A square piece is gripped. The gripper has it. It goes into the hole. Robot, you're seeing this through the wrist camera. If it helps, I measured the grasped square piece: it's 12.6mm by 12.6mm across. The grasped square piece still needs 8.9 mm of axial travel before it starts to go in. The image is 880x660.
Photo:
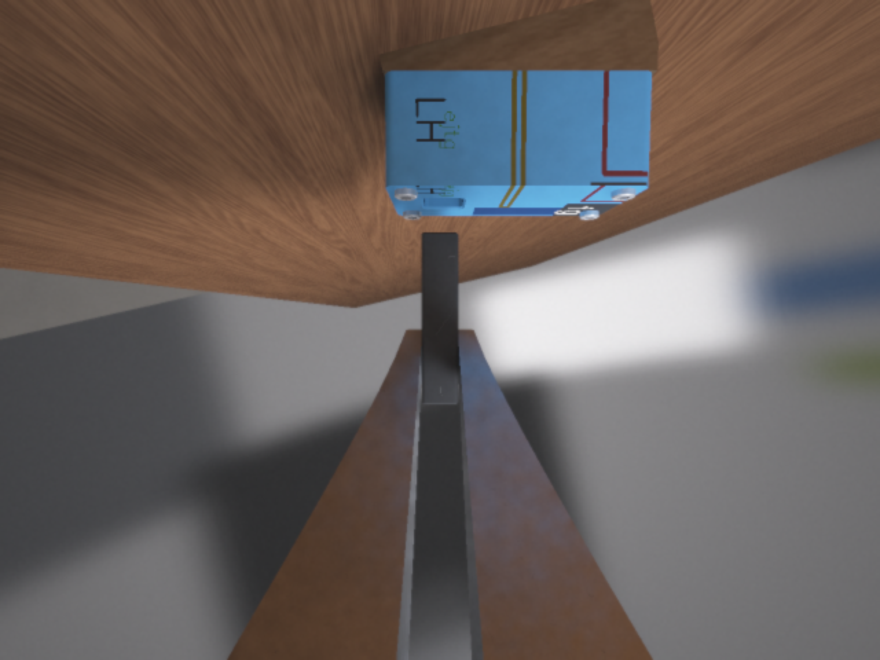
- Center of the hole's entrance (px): [443, 204]
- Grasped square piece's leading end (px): [439, 235]
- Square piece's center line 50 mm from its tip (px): [440, 377]
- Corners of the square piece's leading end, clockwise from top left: [423, 232], [456, 232], [455, 238], [424, 238]
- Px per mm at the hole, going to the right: 3.0
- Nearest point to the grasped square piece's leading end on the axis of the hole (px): [443, 231]
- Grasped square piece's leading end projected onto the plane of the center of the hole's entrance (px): [439, 209]
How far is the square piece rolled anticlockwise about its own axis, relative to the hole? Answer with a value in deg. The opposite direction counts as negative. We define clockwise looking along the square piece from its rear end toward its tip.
0.0
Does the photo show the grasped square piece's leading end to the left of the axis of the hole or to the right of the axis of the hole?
Left
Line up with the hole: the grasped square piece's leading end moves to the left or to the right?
Right
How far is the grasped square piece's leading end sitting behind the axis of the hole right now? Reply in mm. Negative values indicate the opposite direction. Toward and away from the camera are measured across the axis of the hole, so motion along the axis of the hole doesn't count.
6.6
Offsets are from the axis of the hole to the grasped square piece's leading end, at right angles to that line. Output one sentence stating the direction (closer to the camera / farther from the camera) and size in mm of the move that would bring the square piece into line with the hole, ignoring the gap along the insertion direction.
Move it 6.6 mm closer to the camera.
